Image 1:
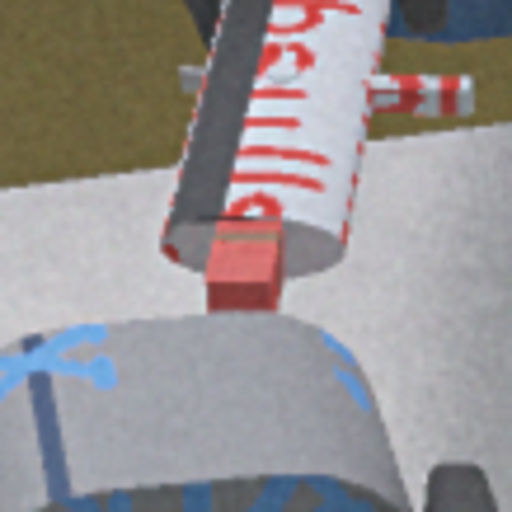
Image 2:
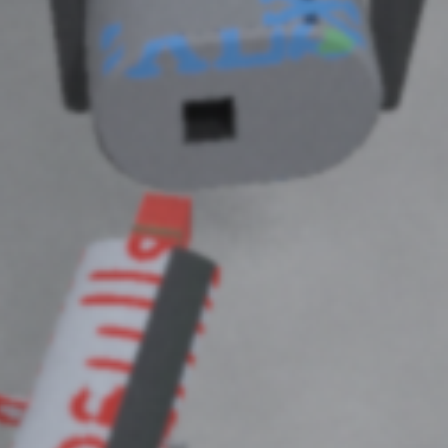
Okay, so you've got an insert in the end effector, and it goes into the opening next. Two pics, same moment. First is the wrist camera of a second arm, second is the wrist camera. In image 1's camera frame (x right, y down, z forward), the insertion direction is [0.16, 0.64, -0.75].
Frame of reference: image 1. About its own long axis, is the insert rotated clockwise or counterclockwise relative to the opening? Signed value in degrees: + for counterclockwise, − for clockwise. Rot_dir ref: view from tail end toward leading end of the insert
-3.0
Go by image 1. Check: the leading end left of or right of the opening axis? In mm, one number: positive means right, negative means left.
4.3
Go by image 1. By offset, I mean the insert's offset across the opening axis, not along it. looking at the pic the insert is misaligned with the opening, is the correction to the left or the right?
to the left
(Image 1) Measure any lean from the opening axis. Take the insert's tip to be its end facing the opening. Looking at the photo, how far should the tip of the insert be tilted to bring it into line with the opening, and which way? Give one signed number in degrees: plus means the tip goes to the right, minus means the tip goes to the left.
16.2°
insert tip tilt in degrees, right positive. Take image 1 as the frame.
-16.2
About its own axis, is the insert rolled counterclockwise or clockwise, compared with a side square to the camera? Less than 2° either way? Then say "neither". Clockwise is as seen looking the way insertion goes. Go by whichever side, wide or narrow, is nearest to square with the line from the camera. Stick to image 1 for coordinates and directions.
Clockwise
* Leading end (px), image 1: (238, 307)
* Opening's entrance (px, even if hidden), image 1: (197, 434)
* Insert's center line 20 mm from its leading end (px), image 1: (277, 137)
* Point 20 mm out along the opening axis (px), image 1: (151, 251)
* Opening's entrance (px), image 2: (209, 120)
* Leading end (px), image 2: (169, 213)
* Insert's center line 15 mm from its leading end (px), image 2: (129, 331)
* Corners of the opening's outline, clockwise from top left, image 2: (181, 101), (233, 96), (236, 138), (184, 144)
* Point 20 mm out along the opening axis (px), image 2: (228, 270)
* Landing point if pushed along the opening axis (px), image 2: (159, 123)
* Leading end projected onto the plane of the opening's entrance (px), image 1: (271, 423)
